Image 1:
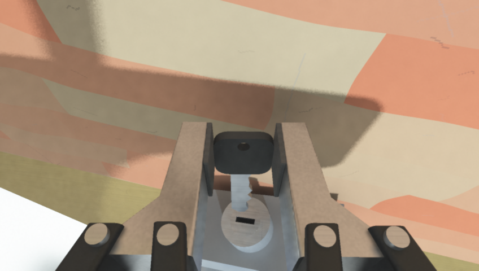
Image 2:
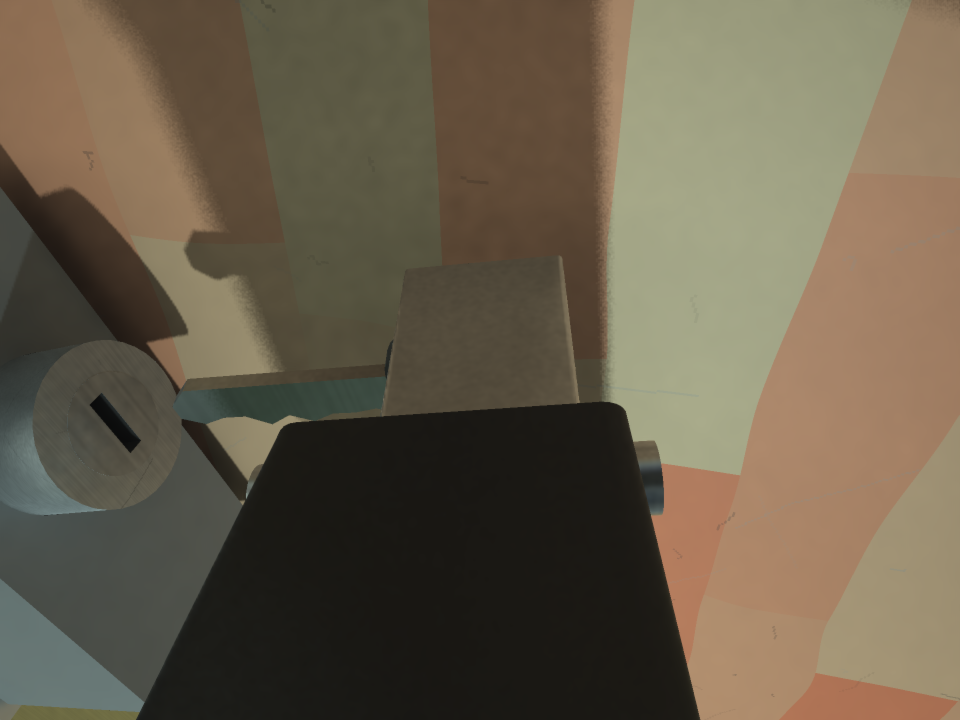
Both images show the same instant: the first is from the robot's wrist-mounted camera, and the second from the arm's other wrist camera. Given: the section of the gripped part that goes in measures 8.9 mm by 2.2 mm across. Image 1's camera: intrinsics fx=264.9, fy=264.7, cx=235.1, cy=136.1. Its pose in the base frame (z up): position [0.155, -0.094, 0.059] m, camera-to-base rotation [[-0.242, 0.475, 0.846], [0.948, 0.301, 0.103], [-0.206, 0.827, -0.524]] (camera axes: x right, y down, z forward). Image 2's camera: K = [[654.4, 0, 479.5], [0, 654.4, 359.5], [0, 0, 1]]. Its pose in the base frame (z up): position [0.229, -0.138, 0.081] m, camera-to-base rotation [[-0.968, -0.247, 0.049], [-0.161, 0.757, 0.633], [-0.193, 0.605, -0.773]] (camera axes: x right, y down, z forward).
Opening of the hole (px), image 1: (245, 220)
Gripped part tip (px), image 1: (241, 209)
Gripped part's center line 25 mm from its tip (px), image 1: (242, 179)
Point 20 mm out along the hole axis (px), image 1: (235, 205)
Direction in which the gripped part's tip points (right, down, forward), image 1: [0.00, 0.67, 0.75]
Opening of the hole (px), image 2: (116, 423)
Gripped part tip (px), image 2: (179, 406)
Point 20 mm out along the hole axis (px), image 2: (227, 407)
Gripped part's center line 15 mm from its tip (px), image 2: (282, 399)
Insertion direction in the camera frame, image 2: [-0.93, 0.14, 0.34]
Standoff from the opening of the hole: 10 mm
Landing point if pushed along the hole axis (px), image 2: (124, 414)
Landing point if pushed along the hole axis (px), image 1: (246, 216)
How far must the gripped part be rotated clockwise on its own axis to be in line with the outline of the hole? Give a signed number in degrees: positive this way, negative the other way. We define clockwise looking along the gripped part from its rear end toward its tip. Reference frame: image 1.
+12
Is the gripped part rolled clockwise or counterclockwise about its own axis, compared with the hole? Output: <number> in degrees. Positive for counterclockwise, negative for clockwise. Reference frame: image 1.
+12
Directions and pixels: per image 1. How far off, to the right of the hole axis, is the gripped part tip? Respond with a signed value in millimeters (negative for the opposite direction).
0
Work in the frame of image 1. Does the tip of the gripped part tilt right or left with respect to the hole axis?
Left
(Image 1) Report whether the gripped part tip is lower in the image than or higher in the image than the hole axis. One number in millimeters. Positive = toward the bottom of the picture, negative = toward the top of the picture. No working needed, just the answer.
-2
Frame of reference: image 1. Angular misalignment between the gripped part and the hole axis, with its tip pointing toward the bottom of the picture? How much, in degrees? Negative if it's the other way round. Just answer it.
+7
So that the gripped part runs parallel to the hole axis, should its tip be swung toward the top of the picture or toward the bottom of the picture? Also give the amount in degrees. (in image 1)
7 deg up
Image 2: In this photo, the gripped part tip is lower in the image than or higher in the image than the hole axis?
Higher
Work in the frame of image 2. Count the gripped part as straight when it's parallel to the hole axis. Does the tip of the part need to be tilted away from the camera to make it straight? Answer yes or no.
yes
